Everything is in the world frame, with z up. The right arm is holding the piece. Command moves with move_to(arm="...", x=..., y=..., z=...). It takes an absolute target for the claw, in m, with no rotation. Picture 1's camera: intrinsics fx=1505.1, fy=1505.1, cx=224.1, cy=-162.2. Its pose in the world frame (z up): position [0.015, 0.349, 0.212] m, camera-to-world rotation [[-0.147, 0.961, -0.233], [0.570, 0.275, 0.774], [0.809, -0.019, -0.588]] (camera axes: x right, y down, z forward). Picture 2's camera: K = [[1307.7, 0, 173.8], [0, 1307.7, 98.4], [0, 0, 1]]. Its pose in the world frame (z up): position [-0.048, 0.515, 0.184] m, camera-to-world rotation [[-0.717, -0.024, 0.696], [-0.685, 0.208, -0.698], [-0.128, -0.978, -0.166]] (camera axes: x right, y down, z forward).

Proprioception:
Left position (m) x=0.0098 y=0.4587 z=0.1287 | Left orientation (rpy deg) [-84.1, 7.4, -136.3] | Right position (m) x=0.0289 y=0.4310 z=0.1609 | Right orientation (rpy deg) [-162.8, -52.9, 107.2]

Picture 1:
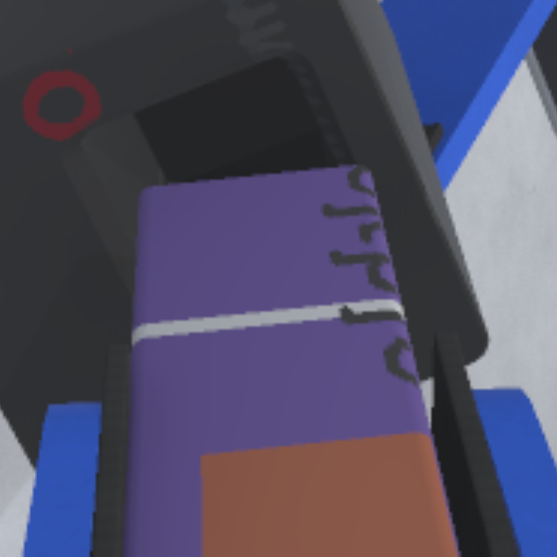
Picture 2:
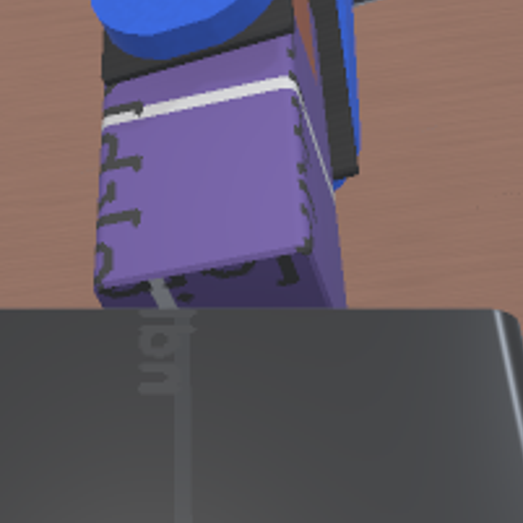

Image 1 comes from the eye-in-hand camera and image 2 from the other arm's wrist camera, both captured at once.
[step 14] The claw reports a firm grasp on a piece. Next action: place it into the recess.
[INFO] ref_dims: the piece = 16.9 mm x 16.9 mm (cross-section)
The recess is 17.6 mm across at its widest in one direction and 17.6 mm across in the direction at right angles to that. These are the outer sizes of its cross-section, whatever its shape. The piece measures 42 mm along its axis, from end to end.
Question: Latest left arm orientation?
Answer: [-84.1, 7.4, -136.3]
